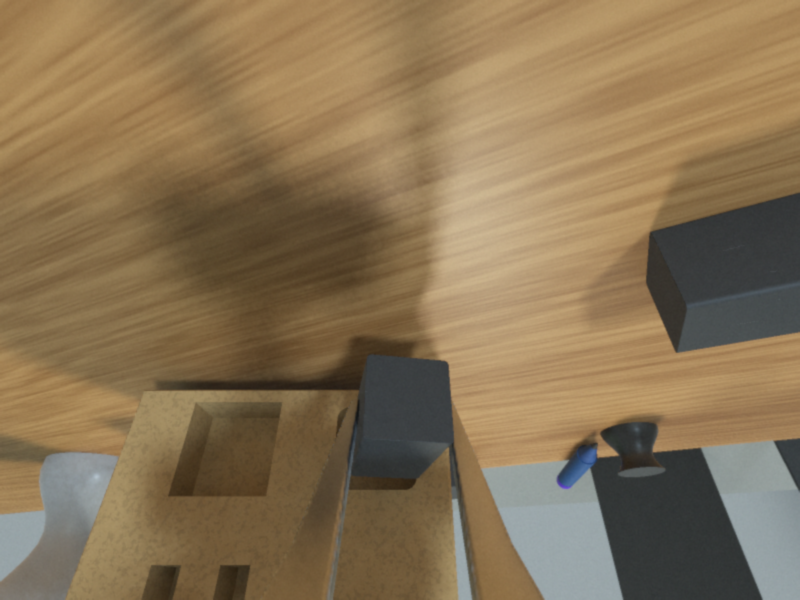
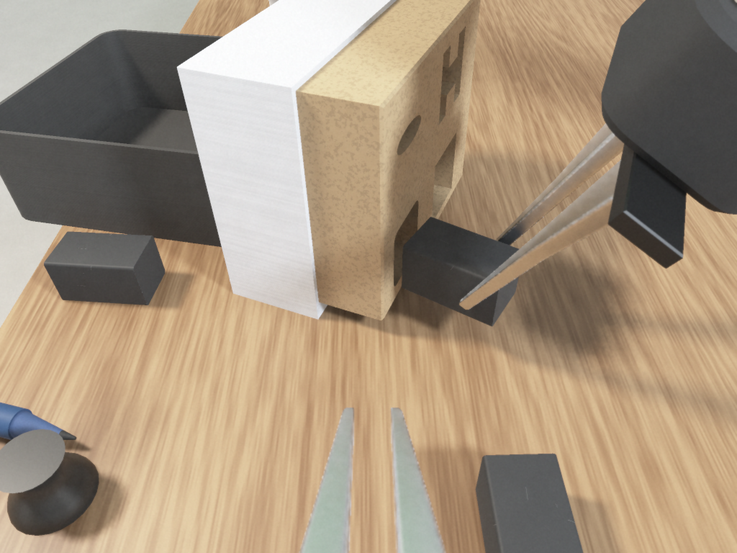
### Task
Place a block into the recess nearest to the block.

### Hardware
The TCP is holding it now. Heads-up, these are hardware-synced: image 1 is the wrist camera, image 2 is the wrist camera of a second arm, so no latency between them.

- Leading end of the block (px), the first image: (386, 441)
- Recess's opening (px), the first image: (375, 446)
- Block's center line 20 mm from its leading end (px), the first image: (394, 424)
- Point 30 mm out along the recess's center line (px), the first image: (370, 421)
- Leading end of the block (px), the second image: (416, 252)
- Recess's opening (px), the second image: (406, 243)
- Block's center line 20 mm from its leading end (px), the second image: (454, 267)
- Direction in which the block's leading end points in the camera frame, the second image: [-0.84, -0.36, 0.41]
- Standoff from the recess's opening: 6.7 mm
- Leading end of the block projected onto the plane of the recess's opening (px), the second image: (402, 248)
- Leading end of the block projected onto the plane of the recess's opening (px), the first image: (386, 446)

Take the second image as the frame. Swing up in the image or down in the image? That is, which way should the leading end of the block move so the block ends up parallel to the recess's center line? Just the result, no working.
Down

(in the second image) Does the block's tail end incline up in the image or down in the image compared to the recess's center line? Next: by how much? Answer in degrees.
7° down

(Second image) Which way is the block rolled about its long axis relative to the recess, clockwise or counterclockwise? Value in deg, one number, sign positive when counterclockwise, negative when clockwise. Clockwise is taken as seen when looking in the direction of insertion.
0

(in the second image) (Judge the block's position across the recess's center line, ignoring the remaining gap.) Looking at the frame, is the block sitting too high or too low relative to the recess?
Too low

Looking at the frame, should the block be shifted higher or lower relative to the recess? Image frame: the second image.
Higher

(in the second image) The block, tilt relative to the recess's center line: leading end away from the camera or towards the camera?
Away

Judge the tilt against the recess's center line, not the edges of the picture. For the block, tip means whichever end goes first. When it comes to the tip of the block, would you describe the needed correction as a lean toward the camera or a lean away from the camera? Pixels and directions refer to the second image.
Toward

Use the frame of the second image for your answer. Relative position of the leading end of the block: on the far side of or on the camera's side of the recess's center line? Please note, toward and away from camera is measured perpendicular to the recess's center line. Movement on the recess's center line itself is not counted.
Camera's side

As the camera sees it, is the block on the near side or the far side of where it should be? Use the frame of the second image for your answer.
the near side
